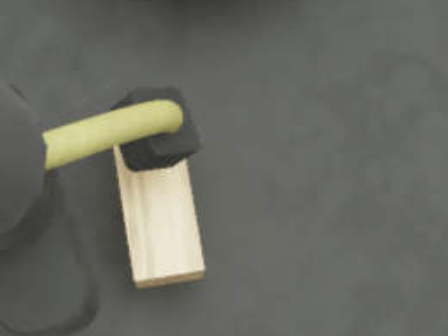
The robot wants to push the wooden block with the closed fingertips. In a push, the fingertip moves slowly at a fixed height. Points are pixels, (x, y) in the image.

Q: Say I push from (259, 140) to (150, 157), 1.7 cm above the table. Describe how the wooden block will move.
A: It slides, and turns counterclockwise by about 30° (seen from above).
